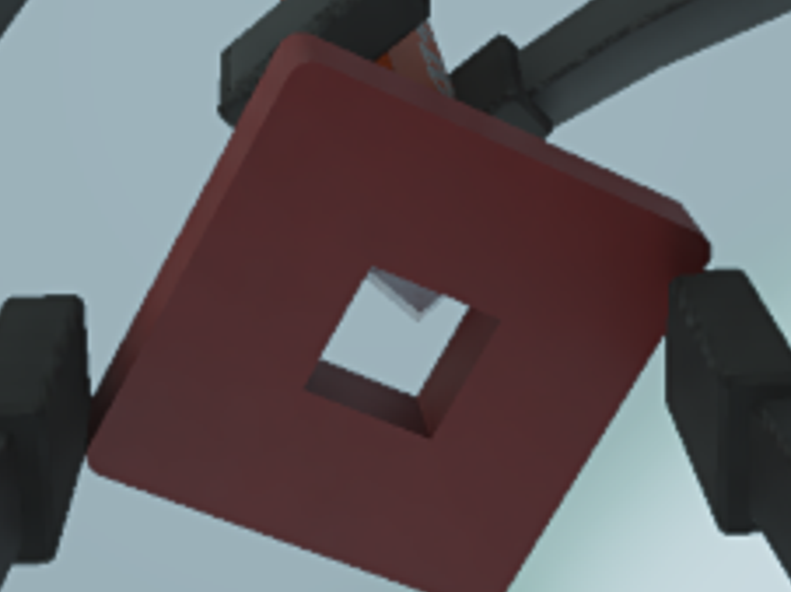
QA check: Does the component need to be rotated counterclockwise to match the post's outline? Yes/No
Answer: No

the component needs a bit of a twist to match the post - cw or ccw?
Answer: cw

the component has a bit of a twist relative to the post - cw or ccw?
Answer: ccw

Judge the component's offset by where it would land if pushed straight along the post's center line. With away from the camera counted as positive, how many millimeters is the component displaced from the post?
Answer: 2.0 mm

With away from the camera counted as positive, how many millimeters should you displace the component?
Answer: -2.0 mm

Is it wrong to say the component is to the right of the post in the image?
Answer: Yes

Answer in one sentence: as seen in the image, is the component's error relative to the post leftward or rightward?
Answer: Its error is leftward.

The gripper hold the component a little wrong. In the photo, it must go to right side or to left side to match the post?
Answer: Right side

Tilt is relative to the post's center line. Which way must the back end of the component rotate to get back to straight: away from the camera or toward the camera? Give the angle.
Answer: Away from the camera, 5°

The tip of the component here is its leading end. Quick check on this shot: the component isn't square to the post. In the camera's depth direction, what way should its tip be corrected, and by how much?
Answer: Toward the camera, 5°

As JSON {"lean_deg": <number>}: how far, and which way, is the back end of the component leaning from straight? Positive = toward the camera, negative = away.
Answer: {"lean_deg": 5}

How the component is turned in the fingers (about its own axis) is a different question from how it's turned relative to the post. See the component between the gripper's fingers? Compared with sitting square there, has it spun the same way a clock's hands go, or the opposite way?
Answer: It has spun the same way as a clock's hands, by 30°.

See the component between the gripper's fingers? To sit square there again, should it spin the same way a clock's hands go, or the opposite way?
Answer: It should spin the opposite way to a clock's hands, by 30°.

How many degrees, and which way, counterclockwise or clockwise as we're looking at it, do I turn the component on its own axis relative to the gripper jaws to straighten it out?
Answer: 30 degrees counterclockwise

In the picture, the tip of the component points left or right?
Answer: left
